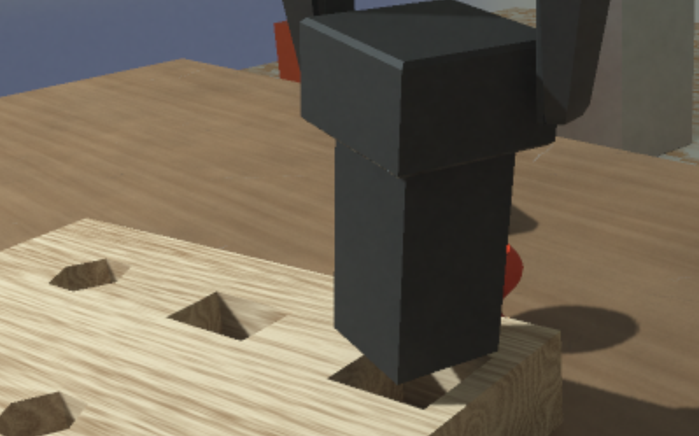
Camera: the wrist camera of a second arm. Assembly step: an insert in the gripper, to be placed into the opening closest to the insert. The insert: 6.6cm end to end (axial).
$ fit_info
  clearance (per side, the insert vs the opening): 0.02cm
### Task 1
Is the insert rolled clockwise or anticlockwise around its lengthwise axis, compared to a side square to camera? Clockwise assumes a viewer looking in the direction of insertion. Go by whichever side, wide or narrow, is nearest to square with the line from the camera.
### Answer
anticlockwise

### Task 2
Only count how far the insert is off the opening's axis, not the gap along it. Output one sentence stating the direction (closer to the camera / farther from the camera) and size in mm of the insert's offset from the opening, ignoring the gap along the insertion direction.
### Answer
The insert is 1 mm farther from the camera.

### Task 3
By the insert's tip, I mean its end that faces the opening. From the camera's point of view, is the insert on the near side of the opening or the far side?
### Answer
The far side.

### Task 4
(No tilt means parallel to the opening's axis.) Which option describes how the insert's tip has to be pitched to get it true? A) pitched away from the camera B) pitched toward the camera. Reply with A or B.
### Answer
B

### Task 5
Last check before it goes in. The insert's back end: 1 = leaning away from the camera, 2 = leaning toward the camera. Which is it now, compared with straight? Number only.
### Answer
2

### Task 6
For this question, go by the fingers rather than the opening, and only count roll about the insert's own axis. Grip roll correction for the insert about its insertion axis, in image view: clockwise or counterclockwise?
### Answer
counterclockwise

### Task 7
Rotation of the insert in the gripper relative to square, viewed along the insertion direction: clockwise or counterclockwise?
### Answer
Clockwise

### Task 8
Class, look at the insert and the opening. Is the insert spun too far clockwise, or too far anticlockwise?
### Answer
clockwise

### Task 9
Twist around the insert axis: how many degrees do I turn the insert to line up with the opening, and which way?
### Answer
20°, counterclockwise

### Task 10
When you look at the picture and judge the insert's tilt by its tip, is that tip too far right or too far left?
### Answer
The tip is too far left.

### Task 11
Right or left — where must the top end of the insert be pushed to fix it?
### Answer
It must be pushed to the left.
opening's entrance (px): [410, 368]
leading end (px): [414, 339]
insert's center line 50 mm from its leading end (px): [425, 112]
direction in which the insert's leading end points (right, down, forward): [-0.01, 0.90, 0.44]
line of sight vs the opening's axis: 62 deg
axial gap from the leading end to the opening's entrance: 6 mm
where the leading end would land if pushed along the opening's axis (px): [416, 364]
